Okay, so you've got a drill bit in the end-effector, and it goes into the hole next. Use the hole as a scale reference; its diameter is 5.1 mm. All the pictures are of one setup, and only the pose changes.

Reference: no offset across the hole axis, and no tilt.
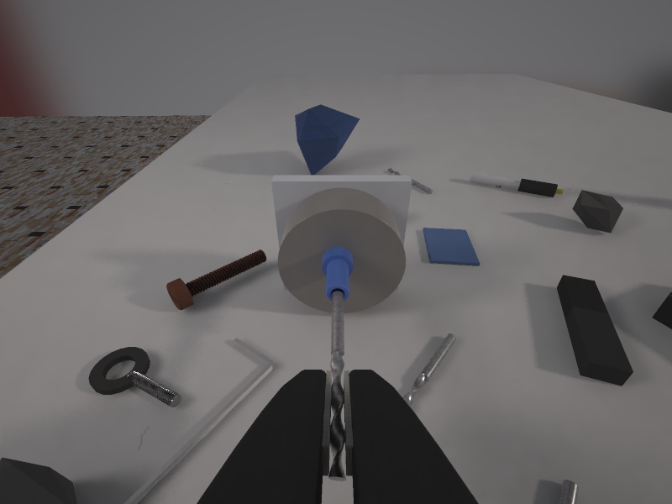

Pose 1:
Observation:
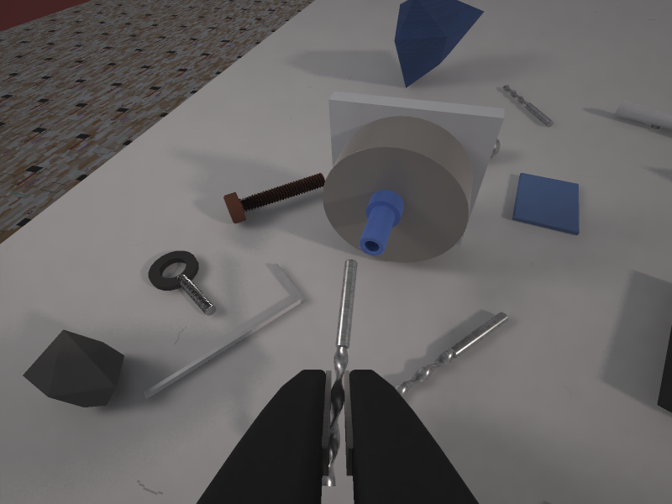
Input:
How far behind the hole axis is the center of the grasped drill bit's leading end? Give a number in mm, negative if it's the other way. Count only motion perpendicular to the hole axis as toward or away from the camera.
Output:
2.5
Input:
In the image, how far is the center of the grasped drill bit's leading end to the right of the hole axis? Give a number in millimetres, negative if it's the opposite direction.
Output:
-4.6
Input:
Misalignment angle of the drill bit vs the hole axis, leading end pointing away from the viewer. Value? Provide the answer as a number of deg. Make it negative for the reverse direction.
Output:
-14
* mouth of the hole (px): (371, 247)
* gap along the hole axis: 6.8 mm
